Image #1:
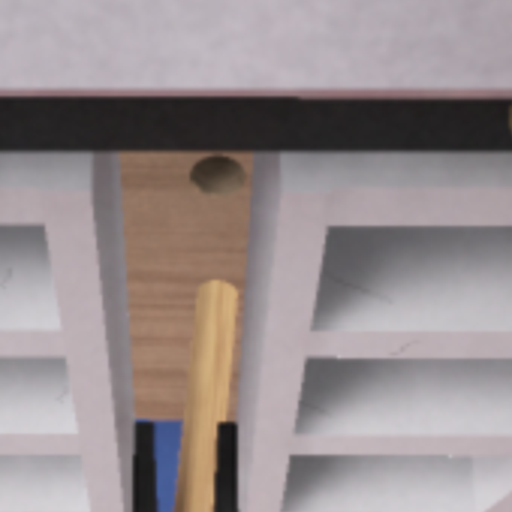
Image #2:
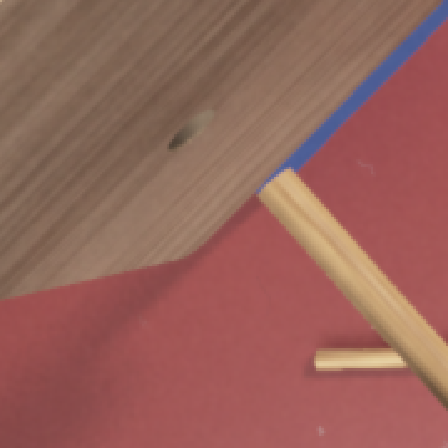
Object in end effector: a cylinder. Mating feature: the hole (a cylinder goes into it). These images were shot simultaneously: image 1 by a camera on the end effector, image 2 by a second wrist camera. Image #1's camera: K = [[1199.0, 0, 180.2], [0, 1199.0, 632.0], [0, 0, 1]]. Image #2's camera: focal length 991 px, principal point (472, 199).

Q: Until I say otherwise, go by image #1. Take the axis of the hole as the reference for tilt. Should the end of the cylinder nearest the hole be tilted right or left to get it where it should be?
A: left
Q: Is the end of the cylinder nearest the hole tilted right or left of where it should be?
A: right
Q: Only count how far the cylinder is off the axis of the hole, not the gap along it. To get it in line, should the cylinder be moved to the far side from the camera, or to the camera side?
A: To the camera side, 11 mm.
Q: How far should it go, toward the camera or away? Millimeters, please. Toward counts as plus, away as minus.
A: +11 mm
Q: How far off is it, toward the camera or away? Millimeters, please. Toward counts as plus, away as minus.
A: -11 mm
